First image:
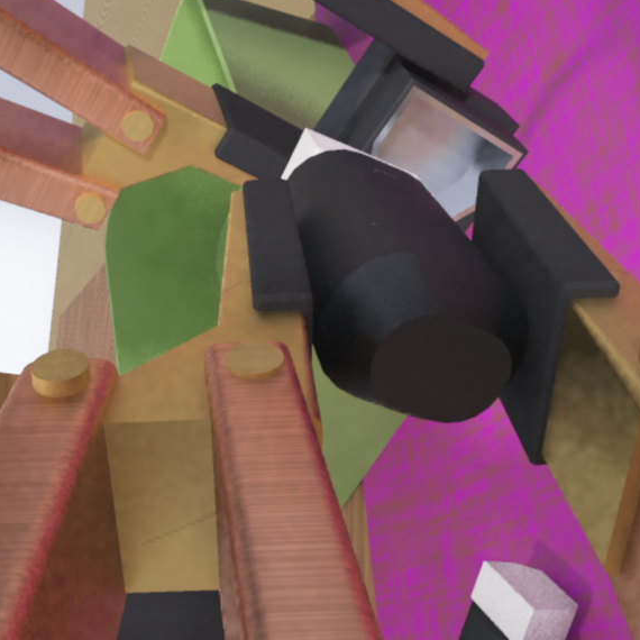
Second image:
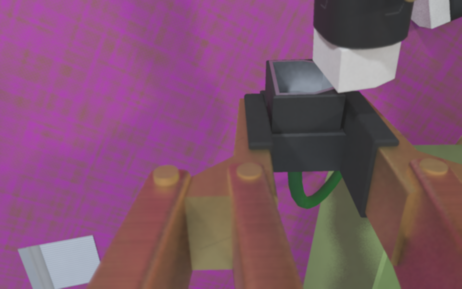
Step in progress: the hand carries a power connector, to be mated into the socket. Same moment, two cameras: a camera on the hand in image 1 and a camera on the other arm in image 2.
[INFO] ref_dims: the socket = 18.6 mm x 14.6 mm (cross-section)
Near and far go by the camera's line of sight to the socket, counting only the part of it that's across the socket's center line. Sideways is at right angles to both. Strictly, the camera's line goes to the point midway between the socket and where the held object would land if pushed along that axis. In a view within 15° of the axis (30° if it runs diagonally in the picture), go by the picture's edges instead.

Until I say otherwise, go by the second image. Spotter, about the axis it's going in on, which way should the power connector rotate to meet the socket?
Clockwise
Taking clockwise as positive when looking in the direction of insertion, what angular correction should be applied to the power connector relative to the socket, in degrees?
7°
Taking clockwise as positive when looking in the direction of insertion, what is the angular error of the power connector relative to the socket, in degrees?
-7°
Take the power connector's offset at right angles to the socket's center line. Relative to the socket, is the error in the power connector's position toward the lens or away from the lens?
Toward the lens
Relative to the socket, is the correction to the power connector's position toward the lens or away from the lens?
Away from the lens
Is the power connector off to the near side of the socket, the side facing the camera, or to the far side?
near
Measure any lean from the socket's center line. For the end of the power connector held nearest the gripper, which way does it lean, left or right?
left
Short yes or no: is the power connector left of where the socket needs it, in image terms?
No
